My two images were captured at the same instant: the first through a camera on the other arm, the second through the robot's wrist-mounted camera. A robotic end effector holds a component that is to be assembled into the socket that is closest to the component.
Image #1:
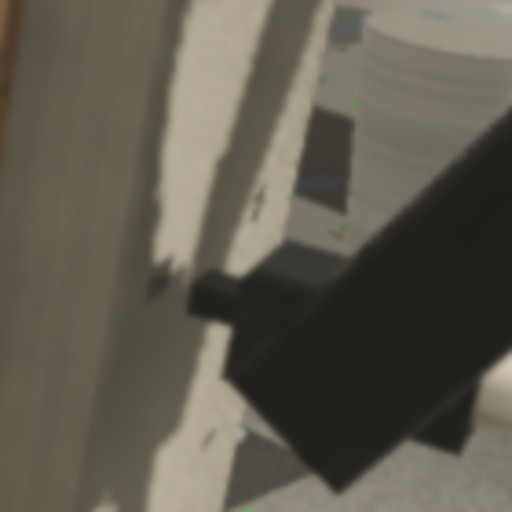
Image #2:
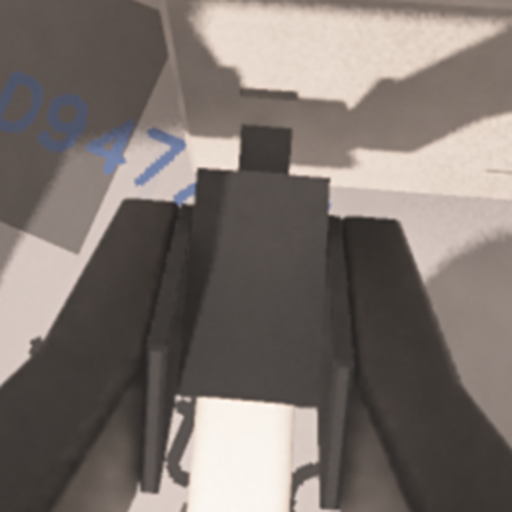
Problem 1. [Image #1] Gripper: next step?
It's lined up and straight, so guide it straight in.

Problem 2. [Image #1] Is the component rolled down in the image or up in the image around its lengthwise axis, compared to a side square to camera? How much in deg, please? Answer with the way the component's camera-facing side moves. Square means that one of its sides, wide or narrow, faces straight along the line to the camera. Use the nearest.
Unclear from this view: somewhere between 0 deg and 31 deg down. A closer look or another angle would help.

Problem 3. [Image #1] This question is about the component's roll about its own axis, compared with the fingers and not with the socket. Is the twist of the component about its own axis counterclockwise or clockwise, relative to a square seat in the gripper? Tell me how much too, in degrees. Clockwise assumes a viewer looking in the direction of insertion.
0 deg
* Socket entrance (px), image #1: (159, 279)
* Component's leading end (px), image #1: (197, 290)
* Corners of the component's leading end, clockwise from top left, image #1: (190, 282), (209, 267), (203, 298), (184, 313)
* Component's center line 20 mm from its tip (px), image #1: (447, 366)
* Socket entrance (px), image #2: (269, 94)
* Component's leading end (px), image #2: (266, 129)
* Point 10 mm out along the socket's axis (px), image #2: (261, 206)
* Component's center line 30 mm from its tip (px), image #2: (239, 488)
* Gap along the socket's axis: 3.2 mm
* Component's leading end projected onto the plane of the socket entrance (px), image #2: (269, 94)
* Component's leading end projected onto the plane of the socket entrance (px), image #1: (159, 279)
